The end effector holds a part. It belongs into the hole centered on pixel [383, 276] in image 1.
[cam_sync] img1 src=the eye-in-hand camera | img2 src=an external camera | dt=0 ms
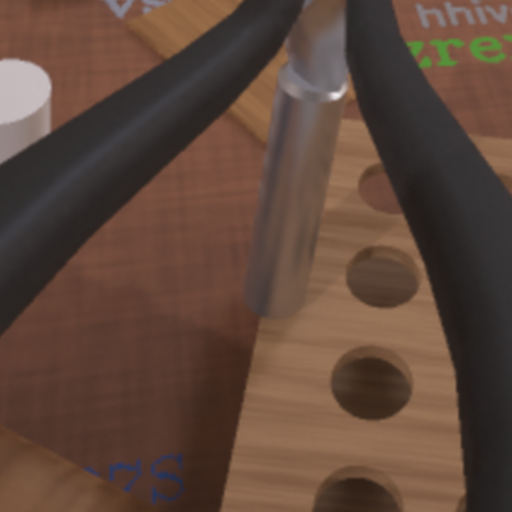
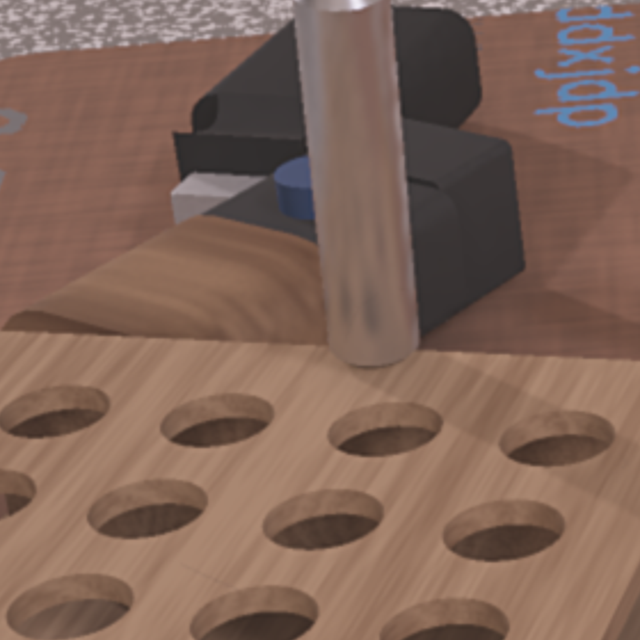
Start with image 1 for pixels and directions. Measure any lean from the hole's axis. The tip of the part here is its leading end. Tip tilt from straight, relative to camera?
4° toward the camera.
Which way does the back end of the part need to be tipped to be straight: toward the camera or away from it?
The back end needs to be tipped toward the camera.
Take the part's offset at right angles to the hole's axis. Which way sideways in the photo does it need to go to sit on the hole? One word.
right
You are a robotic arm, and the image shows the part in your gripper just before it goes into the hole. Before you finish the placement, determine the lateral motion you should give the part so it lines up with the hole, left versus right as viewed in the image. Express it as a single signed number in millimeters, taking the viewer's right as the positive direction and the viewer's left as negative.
+15.5 mm
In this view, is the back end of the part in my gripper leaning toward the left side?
No
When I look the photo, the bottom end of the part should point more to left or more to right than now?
right
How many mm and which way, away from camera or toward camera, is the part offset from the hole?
5.7 mm toward the camera.
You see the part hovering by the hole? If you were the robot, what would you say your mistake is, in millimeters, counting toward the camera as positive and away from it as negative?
+5.7 mm
